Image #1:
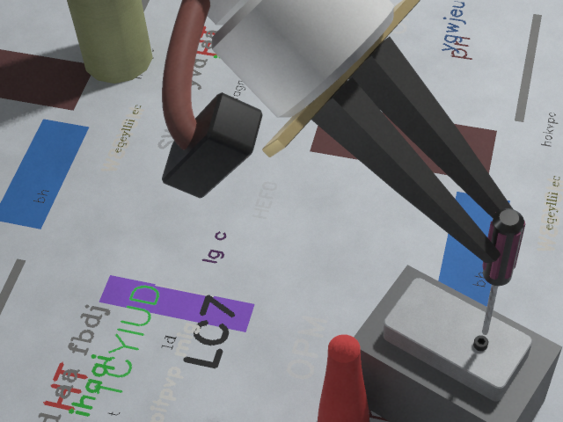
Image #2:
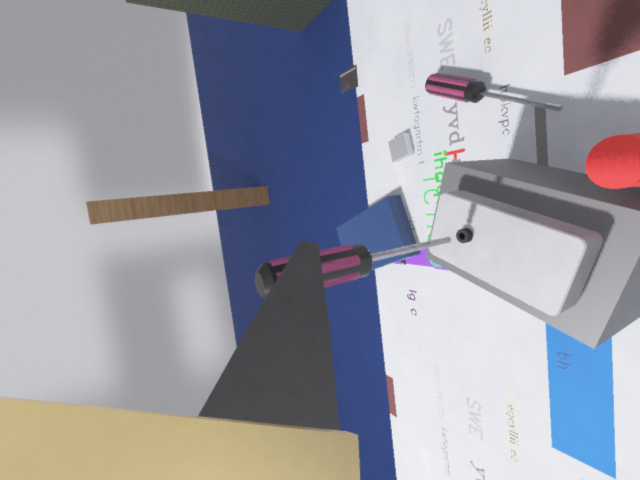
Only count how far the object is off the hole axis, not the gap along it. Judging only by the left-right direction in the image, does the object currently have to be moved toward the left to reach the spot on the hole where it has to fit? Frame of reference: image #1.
Yes
